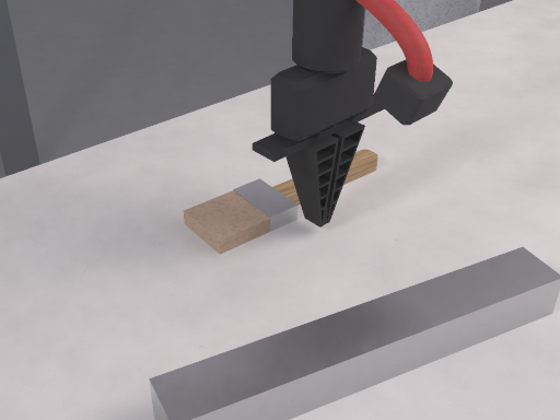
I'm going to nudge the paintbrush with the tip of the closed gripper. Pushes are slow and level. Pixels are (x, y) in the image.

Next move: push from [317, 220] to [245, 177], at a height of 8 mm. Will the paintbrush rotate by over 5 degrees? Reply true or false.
false
